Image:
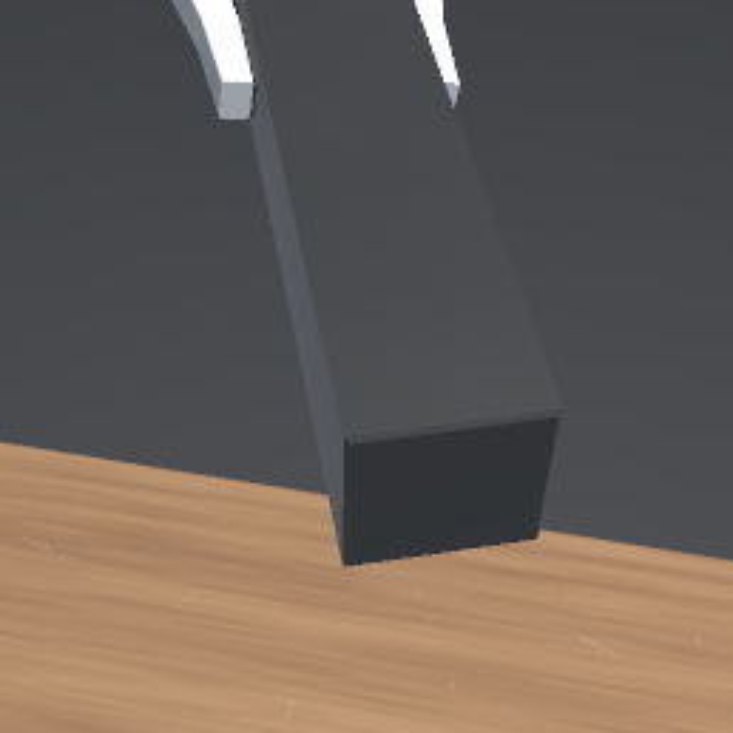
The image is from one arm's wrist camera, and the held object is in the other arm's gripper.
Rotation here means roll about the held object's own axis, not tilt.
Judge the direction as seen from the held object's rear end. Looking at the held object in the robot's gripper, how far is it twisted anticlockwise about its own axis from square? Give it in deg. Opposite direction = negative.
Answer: -8
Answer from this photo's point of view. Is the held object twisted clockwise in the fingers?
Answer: No
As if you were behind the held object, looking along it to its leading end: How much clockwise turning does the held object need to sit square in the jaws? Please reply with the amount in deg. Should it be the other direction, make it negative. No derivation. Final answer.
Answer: -8
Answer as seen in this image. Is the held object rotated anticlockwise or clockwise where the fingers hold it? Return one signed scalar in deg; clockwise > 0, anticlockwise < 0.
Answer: -8
